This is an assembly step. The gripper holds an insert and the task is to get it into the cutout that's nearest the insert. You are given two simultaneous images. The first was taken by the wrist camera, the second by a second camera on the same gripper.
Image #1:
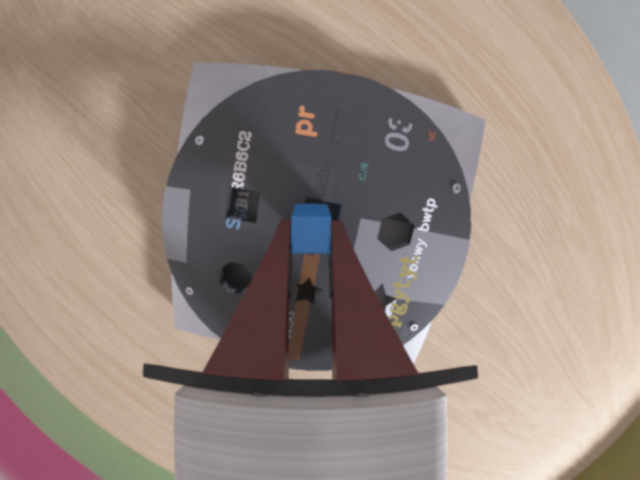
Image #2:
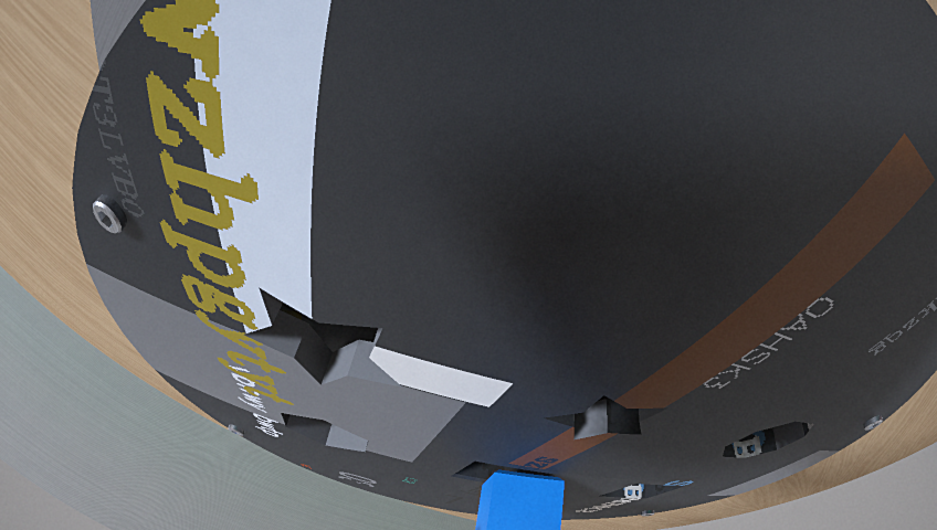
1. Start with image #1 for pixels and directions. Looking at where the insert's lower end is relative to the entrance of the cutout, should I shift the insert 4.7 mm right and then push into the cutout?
Not yet. Twist the insert 9° clockwise, as seen from its tail end. Then make that move, and slide it straight in.
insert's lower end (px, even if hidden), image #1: (311, 218)
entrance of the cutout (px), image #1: (320, 218)
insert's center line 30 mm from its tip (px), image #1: (311, 234)
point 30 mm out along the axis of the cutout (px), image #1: (321, 233)
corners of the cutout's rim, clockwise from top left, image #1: (306, 198), (340, 204), (334, 237), (300, 231)
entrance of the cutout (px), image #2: (501, 476)
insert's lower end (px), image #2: (521, 480)
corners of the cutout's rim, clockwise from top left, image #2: (454, 476), (477, 462), (553, 474), (520, 487)
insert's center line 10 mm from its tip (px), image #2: (516, 520)
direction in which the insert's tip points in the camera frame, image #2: [0.15, -0.72, 0.67]
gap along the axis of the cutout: 0.3 mm
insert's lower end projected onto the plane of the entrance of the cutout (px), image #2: (521, 478)
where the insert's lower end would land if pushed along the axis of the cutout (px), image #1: (311, 218)
